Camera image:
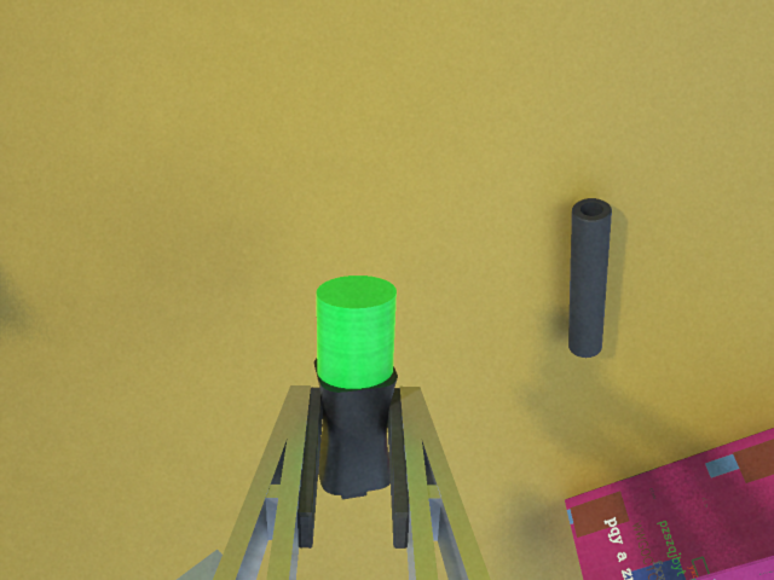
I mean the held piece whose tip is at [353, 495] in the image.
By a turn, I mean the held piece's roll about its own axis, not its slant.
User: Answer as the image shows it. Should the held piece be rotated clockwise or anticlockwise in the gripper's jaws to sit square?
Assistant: clockwise
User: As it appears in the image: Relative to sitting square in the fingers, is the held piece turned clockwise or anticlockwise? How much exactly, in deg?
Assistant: 13° anticlockwise
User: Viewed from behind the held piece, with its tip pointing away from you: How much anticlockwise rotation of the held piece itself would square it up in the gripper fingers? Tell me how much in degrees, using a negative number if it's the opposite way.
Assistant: -13
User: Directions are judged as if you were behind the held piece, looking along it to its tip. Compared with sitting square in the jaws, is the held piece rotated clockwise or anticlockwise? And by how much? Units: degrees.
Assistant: 13° anticlockwise
